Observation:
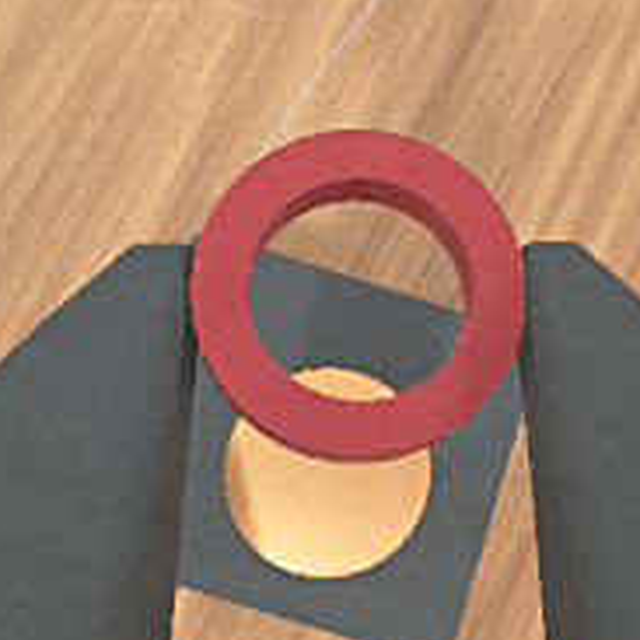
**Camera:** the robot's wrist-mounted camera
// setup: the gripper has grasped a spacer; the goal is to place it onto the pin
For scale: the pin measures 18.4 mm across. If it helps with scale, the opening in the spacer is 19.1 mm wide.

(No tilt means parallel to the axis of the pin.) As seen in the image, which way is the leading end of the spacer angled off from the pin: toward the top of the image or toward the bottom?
bottom

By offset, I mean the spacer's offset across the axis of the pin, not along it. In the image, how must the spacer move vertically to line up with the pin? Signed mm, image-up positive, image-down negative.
-15 mm

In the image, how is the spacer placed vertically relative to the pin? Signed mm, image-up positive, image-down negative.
+15 mm

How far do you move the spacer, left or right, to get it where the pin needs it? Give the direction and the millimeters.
2 mm left
